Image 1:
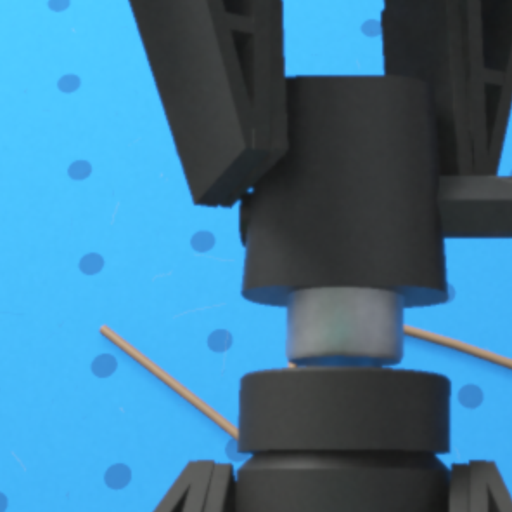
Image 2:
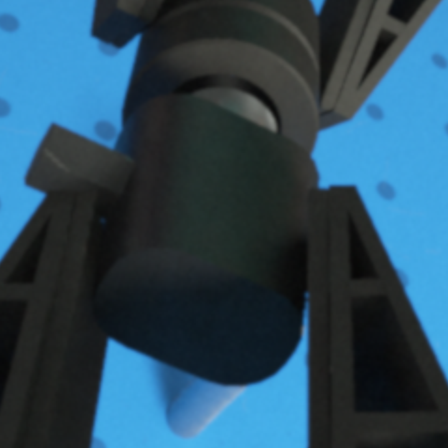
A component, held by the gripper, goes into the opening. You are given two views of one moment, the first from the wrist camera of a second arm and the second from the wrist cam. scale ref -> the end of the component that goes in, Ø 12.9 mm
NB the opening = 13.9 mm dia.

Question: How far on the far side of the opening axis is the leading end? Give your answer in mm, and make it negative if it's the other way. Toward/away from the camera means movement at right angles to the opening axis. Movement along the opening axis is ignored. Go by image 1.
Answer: -0.3
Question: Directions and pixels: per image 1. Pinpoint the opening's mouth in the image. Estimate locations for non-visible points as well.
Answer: (346, 377)
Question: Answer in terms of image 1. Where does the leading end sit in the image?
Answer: (344, 362)
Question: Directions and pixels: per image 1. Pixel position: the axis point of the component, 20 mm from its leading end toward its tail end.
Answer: (347, 183)
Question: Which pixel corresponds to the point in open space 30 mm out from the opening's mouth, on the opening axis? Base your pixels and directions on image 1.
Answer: (350, 112)
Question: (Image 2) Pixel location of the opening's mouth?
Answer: (220, 126)
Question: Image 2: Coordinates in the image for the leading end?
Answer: (221, 132)
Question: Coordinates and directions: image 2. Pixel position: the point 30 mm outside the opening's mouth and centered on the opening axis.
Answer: (197, 307)
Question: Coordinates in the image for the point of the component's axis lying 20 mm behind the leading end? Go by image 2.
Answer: (207, 247)
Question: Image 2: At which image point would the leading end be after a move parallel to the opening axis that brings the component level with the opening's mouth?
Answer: (222, 124)
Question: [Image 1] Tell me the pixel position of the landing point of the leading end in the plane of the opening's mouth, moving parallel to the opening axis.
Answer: (344, 377)
